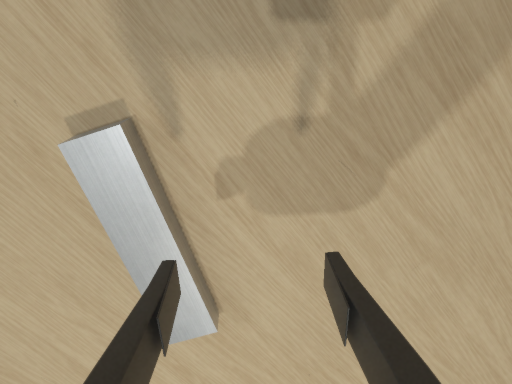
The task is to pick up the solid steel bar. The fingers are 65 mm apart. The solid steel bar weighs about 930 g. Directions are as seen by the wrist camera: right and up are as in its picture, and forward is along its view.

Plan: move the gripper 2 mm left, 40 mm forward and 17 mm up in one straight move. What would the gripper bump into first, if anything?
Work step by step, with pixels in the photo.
Path of the gripper's tip: [251, 273] to [249, 226]
Height above the table: 86 mm to 43 mm
Nothing is in the way.
Answer: Nothing

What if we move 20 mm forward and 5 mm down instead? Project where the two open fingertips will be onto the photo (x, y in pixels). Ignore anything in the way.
[187, 276] and [316, 270]

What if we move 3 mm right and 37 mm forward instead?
[200, 260] and [316, 254]

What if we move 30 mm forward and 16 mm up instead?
[191, 232] and [312, 226]

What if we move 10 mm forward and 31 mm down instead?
[183, 337] and [320, 329]

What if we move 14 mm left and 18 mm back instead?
[132, 288] and [298, 279]

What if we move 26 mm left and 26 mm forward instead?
[139, 264] and [264, 258]

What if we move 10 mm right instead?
[201, 276] and [346, 269]

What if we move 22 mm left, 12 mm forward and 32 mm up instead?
[137, 204] and [273, 198]
